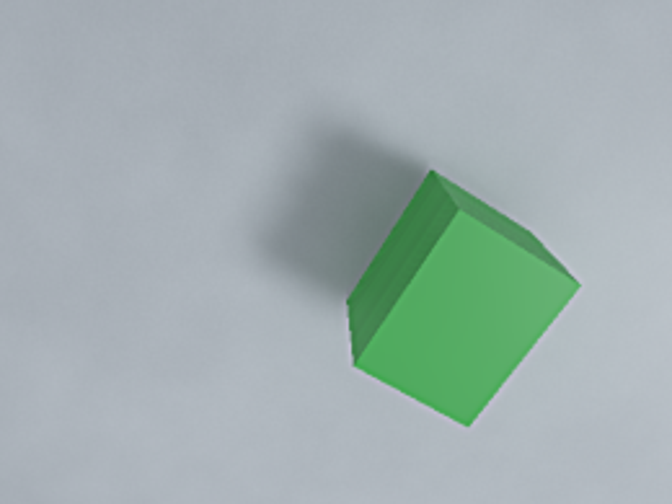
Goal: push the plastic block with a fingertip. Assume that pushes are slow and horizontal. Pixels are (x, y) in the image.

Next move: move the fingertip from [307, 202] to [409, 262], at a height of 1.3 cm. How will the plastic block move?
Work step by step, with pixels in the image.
In the image, it goes mostly right.
The center of mass is at [449, 294]. Projected to the push's height, it's at [444, 283].
The push's line passes through the center of mass.
Pushing right, through the center of mass, slides it with almost no turn.
Answer: It slides along with almost no turn.
